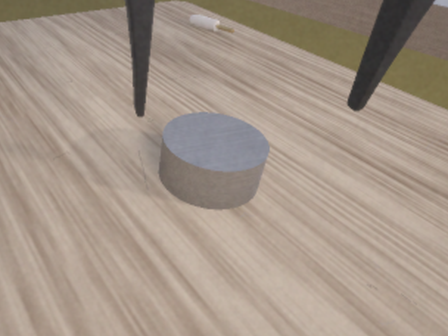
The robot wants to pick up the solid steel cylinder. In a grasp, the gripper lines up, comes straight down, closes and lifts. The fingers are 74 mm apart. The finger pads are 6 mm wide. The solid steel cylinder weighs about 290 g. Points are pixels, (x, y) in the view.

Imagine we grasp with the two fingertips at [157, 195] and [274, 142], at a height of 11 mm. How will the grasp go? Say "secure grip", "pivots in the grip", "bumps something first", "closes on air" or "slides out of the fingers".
secure grip
